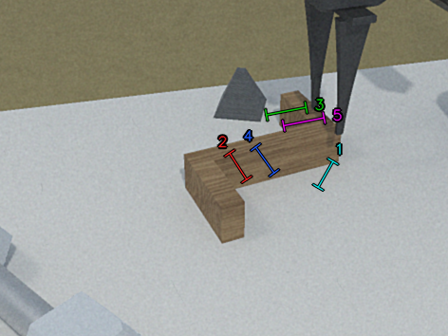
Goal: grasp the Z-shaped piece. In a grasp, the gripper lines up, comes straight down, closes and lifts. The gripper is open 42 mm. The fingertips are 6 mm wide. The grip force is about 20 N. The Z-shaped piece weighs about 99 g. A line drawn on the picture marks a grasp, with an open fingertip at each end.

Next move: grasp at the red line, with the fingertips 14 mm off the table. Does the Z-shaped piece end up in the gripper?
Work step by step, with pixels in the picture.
Open fingertips: (229, 153) and (246, 179)
Way in: clear.
The fingers overlap it by 20 mm from their tips.
Width at the pads: 18 mm
Once gripped, the pads press on it head-on.
Weight: about 99 g
Center of mass: (264, 158), 24 mm horizontally from the middle of where it's gripped
The pads can hold that.
Answer: Yes.
